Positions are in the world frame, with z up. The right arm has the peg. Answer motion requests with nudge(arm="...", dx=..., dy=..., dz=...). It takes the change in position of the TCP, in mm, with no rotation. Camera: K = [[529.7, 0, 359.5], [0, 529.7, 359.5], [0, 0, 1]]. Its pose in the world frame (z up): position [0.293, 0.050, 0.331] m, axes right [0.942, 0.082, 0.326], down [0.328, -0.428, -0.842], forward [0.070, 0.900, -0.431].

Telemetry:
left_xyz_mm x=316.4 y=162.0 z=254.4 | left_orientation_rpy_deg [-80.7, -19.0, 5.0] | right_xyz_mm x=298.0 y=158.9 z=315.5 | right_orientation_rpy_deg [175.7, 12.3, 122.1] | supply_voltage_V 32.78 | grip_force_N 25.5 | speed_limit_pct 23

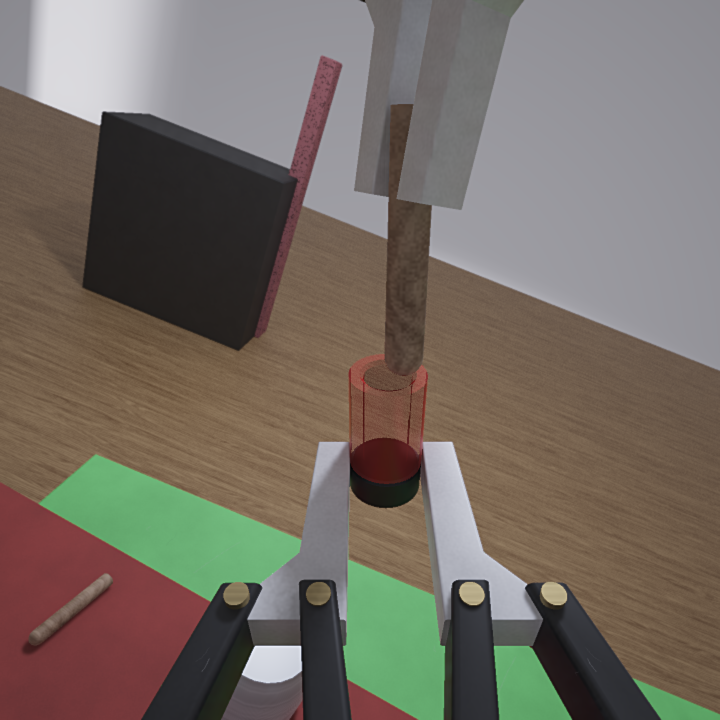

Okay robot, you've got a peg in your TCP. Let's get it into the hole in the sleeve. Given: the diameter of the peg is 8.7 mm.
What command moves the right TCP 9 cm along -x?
nudge(arm="right", dx=-90.0, dy=0.0, dz=0.0)
